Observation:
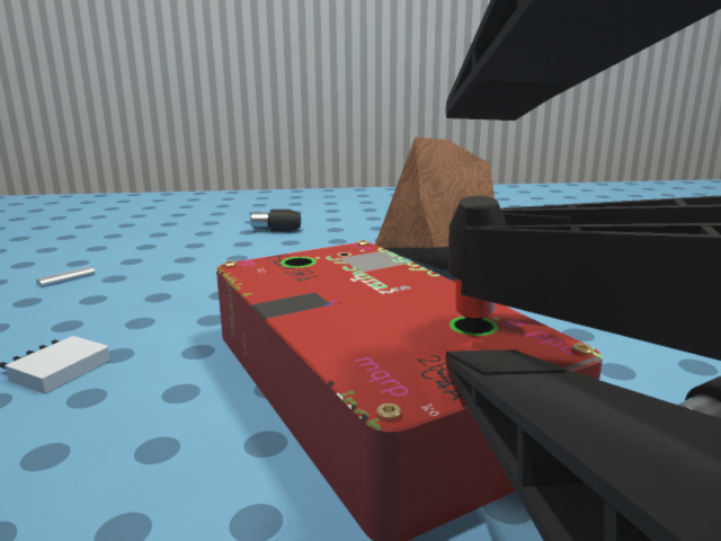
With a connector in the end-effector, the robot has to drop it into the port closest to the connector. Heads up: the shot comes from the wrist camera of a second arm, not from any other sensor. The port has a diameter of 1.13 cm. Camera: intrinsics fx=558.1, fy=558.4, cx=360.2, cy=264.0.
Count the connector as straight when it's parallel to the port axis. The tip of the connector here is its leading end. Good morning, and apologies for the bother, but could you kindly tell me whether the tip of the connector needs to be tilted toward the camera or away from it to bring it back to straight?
Toward
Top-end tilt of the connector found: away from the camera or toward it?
The top end is tilted 9° toward the camera.
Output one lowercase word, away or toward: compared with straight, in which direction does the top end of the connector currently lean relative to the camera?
toward
